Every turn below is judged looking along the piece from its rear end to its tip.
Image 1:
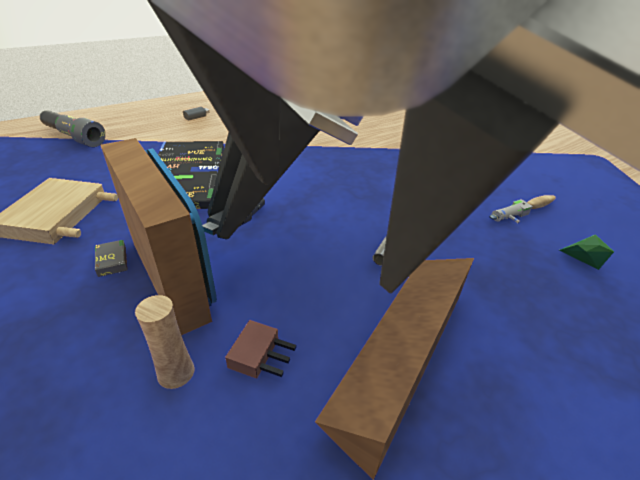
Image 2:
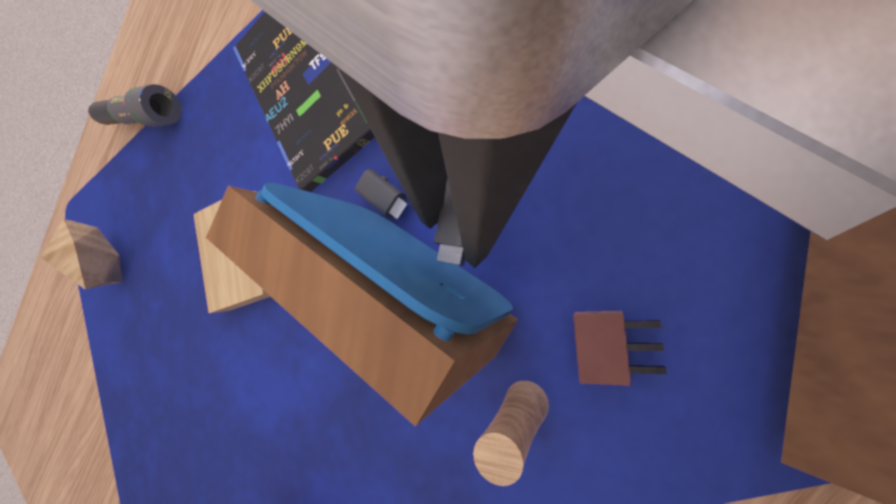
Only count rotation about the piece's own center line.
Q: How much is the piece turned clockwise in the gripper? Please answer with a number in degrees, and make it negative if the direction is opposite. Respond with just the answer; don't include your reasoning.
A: 11
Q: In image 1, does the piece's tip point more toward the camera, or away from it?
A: Toward
